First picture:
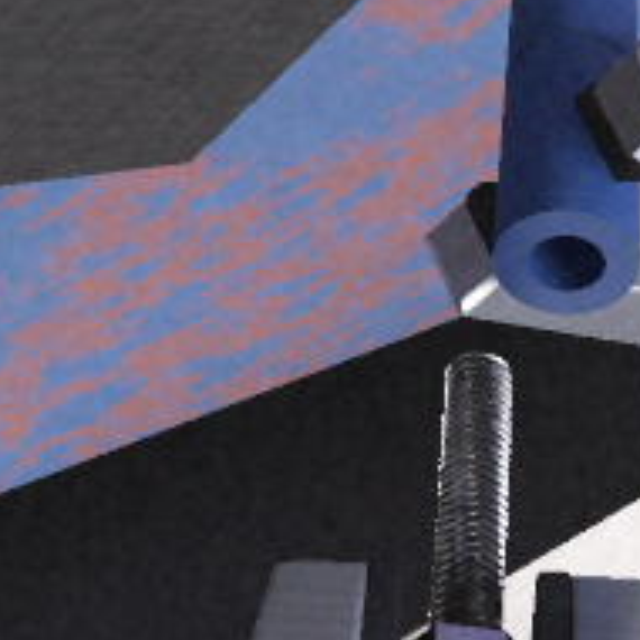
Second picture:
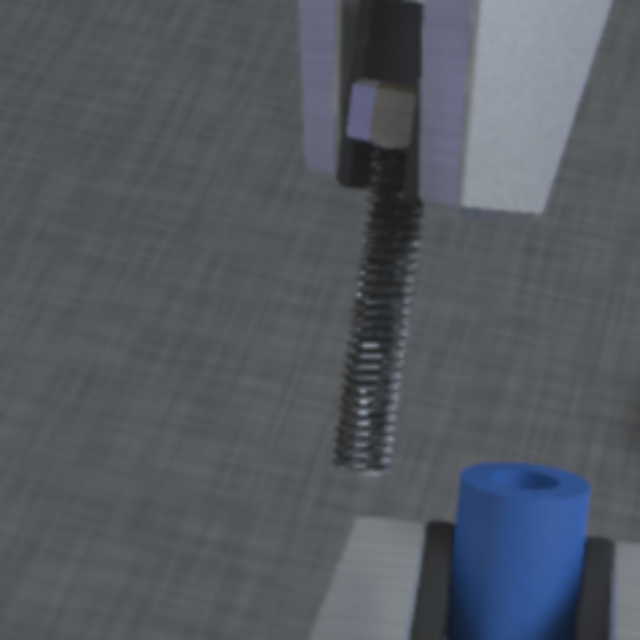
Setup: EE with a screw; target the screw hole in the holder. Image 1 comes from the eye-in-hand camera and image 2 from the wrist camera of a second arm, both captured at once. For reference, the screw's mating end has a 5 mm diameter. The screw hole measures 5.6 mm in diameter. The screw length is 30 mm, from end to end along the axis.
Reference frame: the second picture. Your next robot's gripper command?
Swing the screw's rear end 3° left, pivoting on its tip. Shift the screw 13.1 mm right and 1.6 mm farther from the camera. Then push it straight in.
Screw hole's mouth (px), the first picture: (565,263)
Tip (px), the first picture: (479,372)
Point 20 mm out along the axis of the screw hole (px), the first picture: (558,494)
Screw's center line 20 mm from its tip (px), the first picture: (467,592)
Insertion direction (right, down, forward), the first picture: [0.06, -0.69, 0.72]
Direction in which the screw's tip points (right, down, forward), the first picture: [0.04, -0.66, 0.75]
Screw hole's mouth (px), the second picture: (525,479)
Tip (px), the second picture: (359,467)
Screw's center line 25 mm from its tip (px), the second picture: (403,150)
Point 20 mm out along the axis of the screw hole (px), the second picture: (550,231)
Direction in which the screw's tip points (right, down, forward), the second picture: [-0.15, 0.98, 0.10]
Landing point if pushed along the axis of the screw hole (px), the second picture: (359,471)
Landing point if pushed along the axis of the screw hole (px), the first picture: (479,369)
